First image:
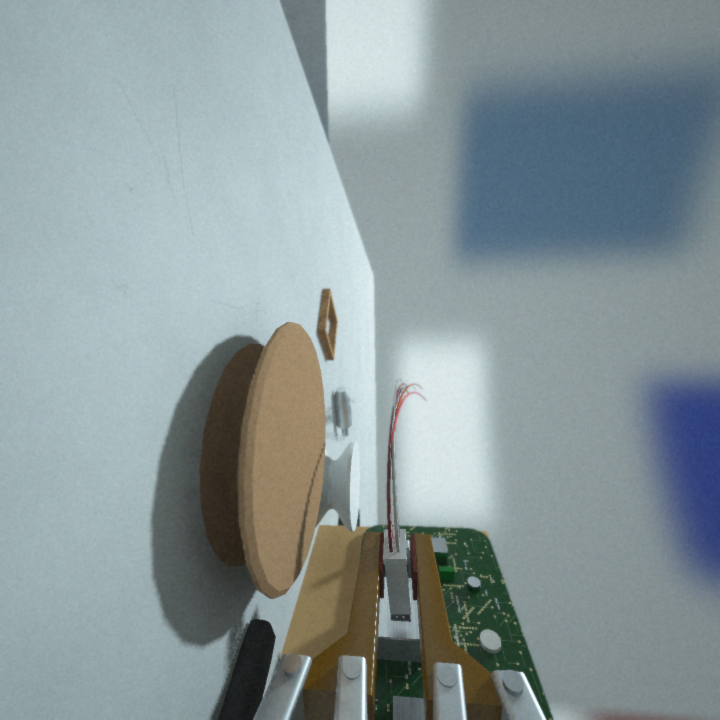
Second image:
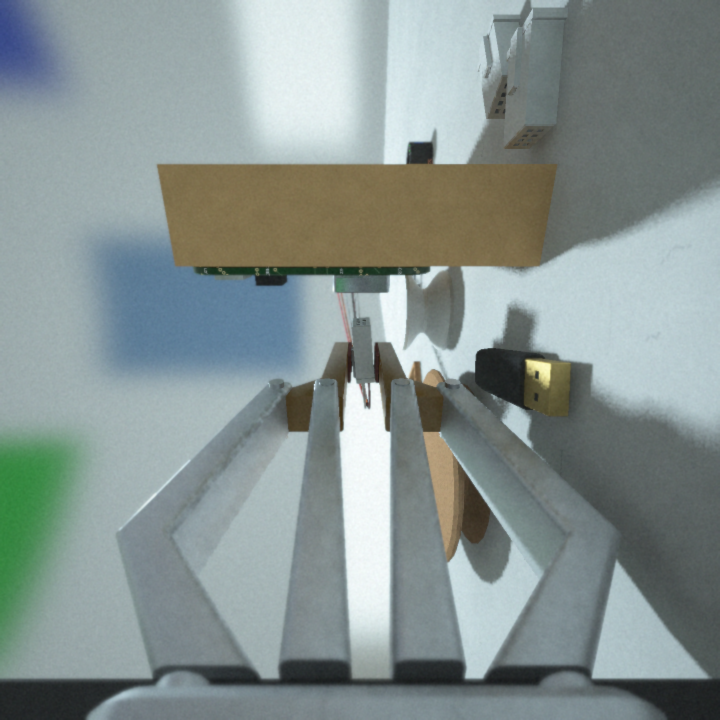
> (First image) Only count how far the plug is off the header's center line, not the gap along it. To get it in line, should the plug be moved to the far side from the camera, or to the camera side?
To the far side from the camera, 8.1 mm.

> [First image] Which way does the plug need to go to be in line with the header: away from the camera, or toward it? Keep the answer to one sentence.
It needs to go away from the camera.

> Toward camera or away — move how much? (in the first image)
8.1 mm away from the camera.

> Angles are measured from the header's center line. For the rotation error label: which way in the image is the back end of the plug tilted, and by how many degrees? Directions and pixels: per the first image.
Left, 5°
